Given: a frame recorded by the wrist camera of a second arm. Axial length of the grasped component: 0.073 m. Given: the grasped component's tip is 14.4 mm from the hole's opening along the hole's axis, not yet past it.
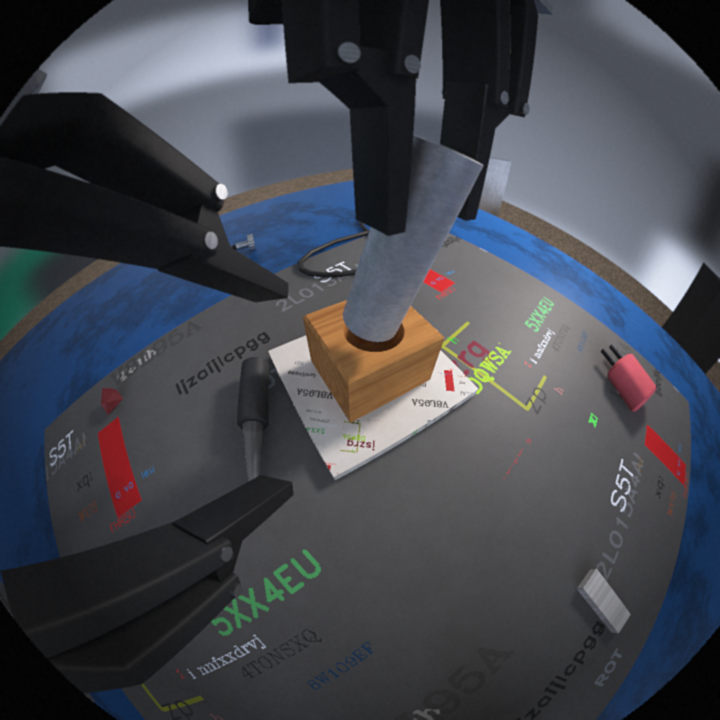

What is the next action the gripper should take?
Swing the grasped component's back end 15° left, pivoting on its lower end. Shift the grasped component 9.7 mm farther from the camera. Then slide it straight in.
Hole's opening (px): (373, 329)
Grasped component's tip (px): (370, 320)
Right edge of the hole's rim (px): (404, 330)
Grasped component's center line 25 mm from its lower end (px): (390, 272)
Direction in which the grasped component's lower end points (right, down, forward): [-0.29, 0.60, 0.75]
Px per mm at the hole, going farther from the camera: 1.4
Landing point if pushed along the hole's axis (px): (369, 343)
